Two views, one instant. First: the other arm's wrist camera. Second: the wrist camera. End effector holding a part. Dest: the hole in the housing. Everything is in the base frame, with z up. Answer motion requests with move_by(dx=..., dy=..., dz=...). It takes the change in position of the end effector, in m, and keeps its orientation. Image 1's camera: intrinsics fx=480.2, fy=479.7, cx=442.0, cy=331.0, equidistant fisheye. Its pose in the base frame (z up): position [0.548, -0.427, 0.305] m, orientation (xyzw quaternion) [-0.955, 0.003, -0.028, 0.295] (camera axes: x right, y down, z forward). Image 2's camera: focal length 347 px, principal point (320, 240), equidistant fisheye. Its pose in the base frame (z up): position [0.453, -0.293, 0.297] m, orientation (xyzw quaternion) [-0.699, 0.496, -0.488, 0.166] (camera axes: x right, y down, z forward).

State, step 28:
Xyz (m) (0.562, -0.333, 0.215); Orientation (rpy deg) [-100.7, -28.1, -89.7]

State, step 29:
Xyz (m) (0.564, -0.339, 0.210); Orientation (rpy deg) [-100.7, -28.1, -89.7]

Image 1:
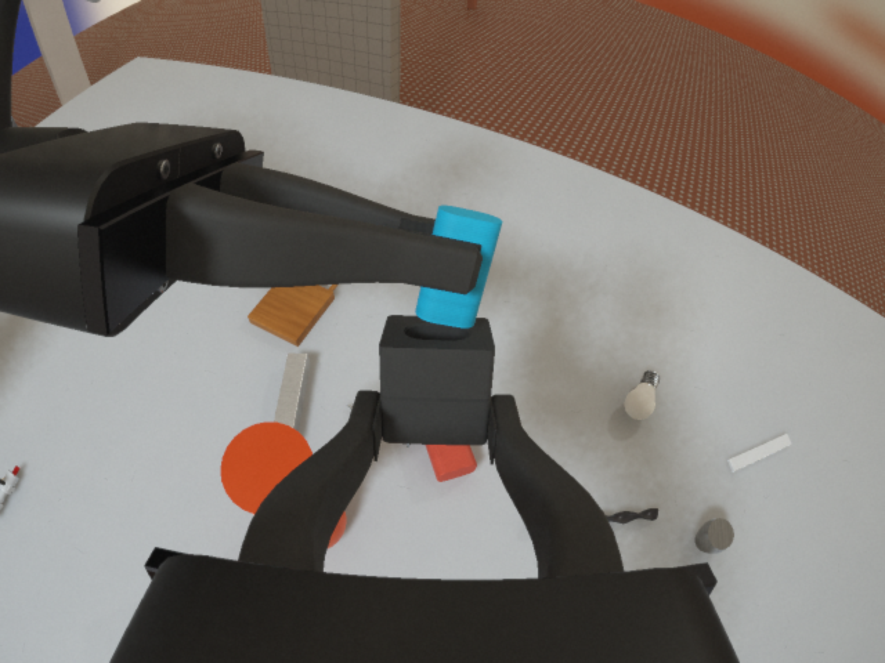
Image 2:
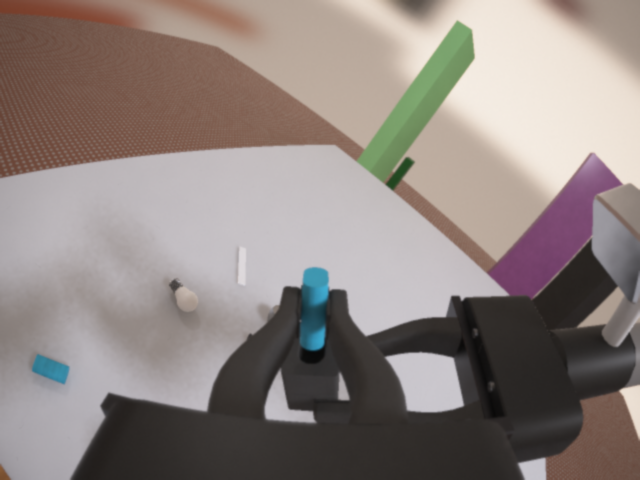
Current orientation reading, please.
[-100.7, -28.1, -89.7]
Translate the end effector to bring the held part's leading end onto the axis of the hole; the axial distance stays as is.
move_by(dx=-0.002, dy=0.000, dz=0.000)
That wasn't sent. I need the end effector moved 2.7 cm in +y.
move_by(dx=0.000, dy=0.027, dz=0.000)
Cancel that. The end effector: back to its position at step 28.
move_by(dx=-0.002, dy=0.006, dz=0.005)
